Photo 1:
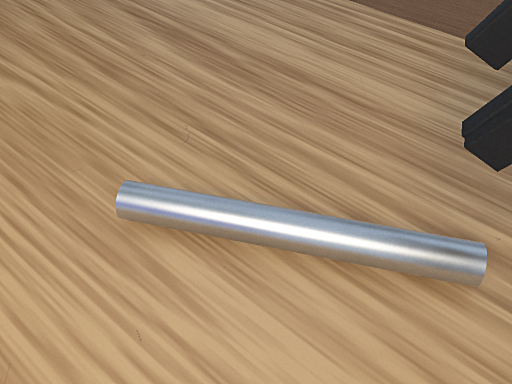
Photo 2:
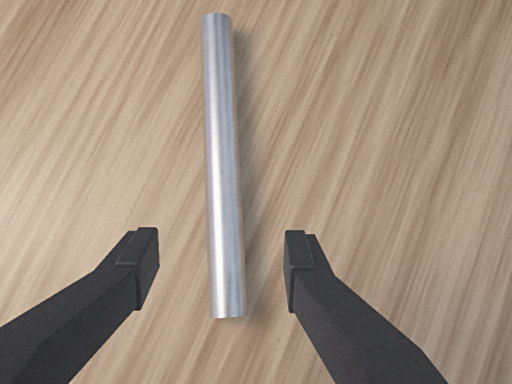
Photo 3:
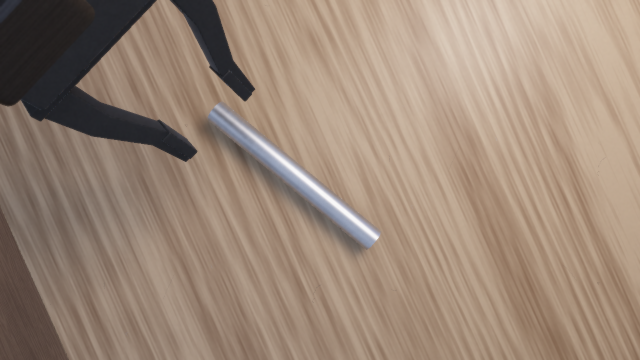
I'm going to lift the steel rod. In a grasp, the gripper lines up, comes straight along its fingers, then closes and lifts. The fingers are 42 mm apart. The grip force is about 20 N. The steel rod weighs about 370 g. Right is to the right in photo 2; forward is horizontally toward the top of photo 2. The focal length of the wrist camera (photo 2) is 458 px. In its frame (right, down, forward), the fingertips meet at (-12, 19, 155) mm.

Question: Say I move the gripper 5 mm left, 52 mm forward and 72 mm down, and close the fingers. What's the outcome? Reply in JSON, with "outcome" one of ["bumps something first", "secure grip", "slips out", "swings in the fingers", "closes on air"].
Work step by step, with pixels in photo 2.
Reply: Open fingertips: (180, 160) and (262, 162)
Their height above the table: 20 mm
Way in: clear.
The fingers overlap it by 3 mm from their tips.
They meet a corner or a slope.
That's too steep for friction to hold.
Answer: {"outcome": "slips out"}

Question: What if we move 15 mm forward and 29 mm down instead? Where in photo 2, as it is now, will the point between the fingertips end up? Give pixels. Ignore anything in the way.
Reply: (226, 218)

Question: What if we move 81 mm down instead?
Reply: (231, 263)
